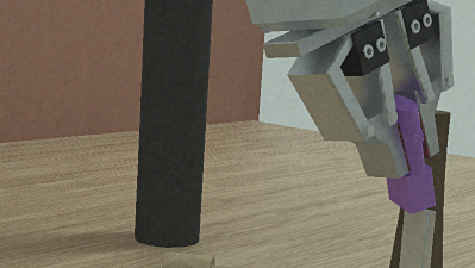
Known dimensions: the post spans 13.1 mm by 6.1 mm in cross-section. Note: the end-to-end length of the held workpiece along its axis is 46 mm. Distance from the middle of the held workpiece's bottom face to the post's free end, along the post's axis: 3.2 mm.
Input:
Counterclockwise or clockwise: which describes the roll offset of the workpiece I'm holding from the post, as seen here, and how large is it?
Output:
Clockwise, 24°.
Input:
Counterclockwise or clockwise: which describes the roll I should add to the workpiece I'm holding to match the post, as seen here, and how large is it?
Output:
Counterclockwise, 24°.
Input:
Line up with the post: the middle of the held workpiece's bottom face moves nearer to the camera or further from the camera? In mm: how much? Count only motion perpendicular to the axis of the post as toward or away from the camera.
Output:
Can't tell exactly from this view: somewhere between 7.0 mm nearer and 5.0 mm further. I'd look again from closer, or from another side.
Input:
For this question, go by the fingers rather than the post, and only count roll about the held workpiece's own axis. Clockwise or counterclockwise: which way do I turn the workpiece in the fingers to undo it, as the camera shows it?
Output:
counterclockwise
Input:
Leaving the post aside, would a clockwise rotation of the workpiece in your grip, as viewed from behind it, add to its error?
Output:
Yes
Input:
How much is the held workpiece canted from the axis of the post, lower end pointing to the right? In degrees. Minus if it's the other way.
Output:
+11
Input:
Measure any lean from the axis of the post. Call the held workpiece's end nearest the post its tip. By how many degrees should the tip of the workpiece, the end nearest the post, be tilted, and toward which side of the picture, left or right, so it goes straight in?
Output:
11° to the left
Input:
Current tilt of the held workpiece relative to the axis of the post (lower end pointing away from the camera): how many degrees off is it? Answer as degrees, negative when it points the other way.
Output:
+16
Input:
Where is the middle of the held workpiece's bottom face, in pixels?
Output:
(412, 202)
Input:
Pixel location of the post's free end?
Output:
(420, 209)
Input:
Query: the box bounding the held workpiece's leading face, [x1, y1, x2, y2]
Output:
[388, 190, 436, 214]
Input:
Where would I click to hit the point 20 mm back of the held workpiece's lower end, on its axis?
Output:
(407, 160)
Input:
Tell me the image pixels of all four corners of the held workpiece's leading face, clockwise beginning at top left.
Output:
(388, 199), (413, 190), (436, 205), (410, 214)
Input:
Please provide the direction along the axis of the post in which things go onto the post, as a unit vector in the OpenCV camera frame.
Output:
[-0.09, 0.98, 0.18]
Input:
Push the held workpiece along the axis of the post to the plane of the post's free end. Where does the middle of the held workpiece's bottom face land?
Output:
(411, 209)
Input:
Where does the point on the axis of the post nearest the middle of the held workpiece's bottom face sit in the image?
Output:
(420, 202)
